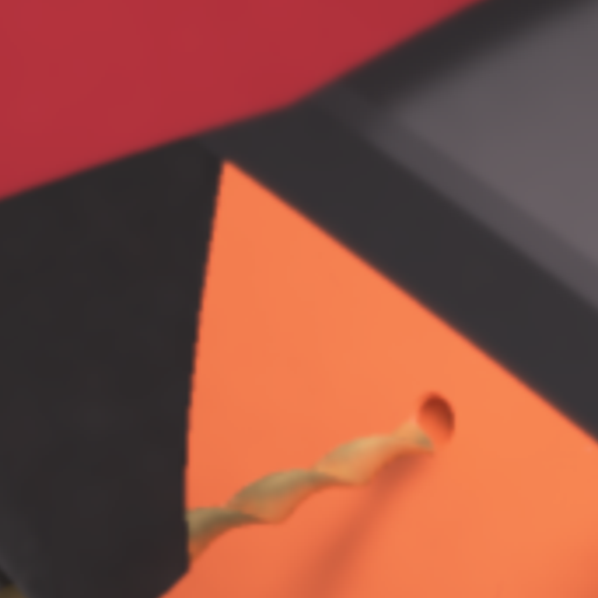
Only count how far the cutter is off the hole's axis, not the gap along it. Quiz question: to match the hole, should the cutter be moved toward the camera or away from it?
Toward it
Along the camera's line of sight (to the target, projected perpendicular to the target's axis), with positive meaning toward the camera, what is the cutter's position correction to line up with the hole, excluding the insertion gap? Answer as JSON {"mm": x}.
{"mm": 1}
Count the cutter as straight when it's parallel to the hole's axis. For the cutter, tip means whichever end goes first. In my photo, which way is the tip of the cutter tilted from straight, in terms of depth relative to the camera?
Away from the camera
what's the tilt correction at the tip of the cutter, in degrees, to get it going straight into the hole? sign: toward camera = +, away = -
+2°
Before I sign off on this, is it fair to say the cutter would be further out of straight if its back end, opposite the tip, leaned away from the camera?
No
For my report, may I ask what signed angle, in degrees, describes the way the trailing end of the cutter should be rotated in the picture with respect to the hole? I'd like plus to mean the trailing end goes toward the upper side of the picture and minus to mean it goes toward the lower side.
+11°
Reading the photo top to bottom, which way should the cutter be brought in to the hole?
Toward the top
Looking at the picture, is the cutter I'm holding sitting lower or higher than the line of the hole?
lower
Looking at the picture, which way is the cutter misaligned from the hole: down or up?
Down
